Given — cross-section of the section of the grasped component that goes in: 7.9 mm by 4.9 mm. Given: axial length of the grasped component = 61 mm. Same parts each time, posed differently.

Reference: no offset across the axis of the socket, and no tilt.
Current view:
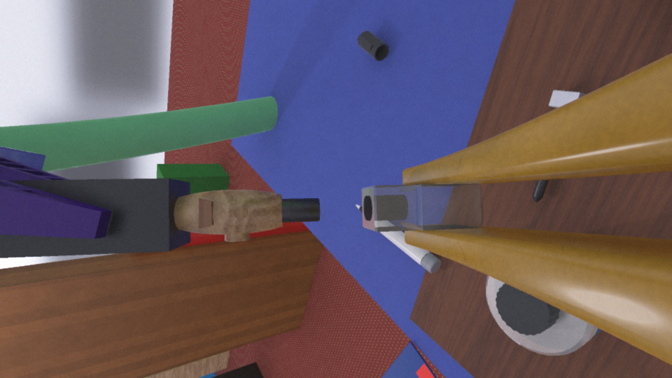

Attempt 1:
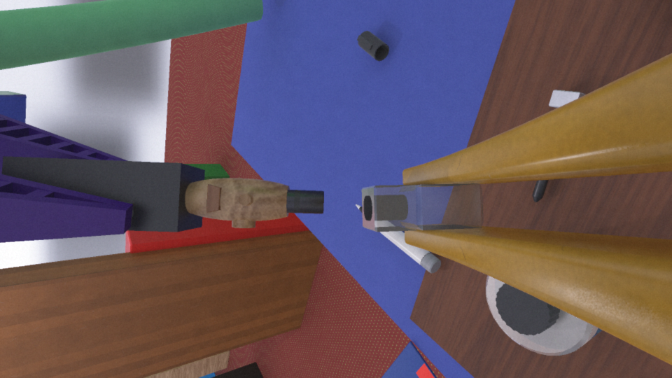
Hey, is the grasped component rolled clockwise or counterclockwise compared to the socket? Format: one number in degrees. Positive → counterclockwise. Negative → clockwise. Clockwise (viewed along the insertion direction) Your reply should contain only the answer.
0

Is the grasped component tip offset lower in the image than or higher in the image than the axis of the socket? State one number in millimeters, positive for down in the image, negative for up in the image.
-1.5

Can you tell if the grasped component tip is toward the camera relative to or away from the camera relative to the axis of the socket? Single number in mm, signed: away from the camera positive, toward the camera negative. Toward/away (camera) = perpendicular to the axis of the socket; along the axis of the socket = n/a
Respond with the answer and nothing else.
1.0

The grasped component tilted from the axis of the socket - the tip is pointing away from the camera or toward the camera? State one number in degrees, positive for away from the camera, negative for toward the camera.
-5
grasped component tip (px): (323, 202)

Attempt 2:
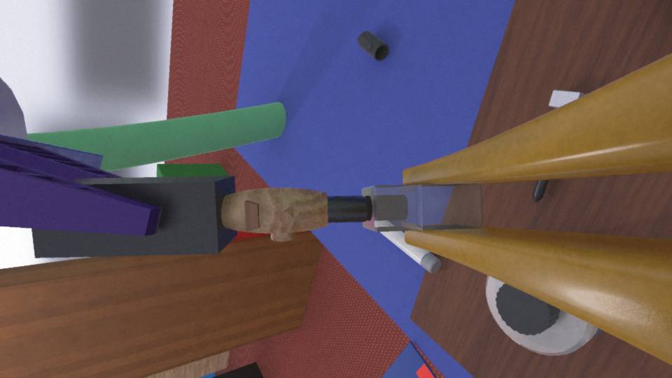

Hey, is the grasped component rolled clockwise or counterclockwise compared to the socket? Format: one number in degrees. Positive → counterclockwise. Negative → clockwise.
-9

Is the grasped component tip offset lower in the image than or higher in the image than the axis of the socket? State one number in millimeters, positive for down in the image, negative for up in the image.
0.0

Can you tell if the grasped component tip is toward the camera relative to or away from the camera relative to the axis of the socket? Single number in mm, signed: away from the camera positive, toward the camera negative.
-4.2

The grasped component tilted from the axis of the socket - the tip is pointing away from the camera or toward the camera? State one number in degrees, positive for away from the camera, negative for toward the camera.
-6
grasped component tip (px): (364, 208)

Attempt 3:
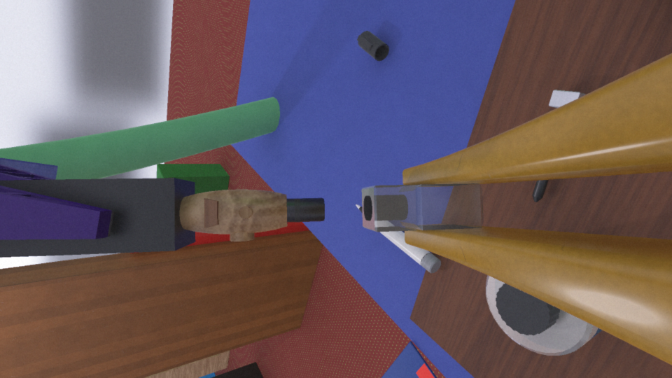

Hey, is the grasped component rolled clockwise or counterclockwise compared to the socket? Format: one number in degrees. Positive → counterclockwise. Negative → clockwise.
0

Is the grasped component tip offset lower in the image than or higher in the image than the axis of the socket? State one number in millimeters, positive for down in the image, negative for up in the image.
0.0

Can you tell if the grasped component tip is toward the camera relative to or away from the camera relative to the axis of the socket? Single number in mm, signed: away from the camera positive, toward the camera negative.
0.0

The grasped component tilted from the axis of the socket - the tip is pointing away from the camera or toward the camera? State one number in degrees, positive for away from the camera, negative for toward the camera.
0
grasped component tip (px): (323, 209)

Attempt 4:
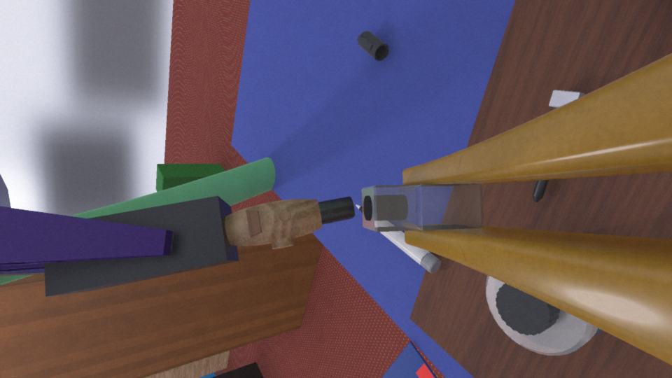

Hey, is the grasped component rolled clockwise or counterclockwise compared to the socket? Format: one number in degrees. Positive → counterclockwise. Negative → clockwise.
10

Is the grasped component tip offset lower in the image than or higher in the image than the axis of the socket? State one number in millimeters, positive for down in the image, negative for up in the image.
-0.2

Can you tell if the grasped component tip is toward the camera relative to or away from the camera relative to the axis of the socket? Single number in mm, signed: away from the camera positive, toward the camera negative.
5.8
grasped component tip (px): (351, 207)

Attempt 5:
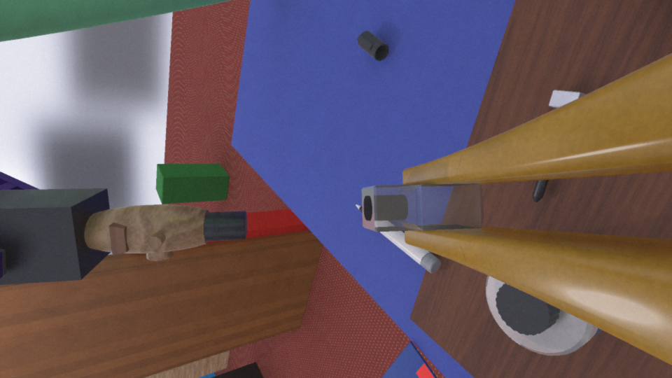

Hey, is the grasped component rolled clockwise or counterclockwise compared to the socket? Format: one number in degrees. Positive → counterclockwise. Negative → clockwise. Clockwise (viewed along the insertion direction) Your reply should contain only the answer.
-15

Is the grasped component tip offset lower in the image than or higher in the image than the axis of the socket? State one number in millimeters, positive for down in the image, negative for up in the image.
2.8

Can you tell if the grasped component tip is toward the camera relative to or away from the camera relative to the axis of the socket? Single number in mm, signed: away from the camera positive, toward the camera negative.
-0.1

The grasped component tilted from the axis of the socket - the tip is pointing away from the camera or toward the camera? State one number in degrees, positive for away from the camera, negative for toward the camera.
3
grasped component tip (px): (246, 224)

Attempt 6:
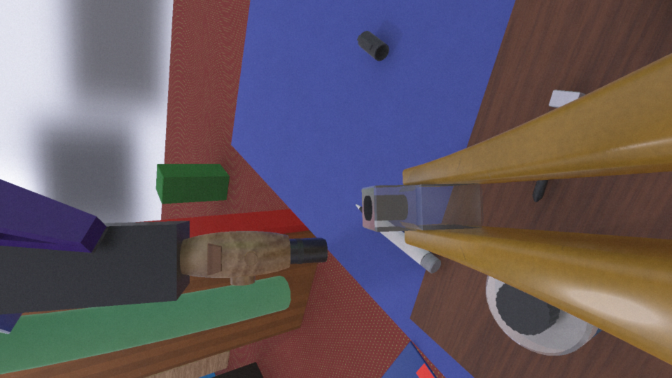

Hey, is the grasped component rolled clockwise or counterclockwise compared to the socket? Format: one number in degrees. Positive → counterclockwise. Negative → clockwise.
0

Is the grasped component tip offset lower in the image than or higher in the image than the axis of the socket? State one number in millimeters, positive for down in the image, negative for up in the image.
8.6

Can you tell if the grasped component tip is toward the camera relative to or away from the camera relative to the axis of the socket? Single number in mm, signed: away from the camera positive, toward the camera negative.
1.4

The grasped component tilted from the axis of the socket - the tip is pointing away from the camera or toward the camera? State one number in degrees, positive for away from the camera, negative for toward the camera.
6
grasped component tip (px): (323, 249)
